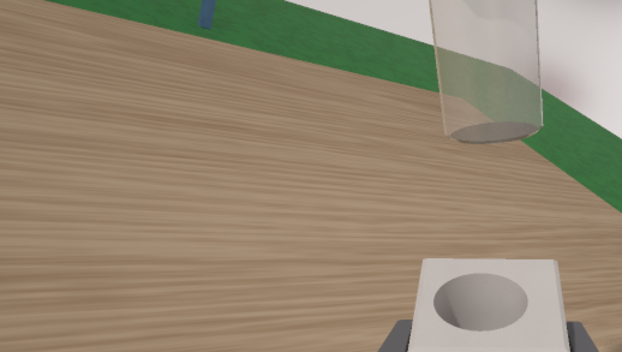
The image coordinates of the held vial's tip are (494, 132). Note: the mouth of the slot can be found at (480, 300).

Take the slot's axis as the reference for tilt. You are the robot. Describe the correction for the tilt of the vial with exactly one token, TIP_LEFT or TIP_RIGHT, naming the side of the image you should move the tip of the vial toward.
TIP_LEFT

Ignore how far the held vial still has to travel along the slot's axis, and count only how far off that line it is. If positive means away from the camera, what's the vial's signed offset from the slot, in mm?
+14 mm

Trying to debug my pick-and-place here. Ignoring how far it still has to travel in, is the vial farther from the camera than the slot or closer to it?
Farther

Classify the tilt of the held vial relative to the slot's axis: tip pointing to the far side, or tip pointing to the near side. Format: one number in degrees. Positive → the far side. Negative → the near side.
-9

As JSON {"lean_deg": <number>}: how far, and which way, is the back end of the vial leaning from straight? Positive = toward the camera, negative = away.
{"lean_deg": -9}
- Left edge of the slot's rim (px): (433, 300)
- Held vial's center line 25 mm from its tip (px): (484, 12)
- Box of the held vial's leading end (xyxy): [450, 121, 538, 144]
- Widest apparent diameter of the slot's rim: 94 px
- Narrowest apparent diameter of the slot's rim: 58 px
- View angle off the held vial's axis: 76 deg
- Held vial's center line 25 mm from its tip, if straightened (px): (495, 15)
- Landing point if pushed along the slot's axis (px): (492, 268)
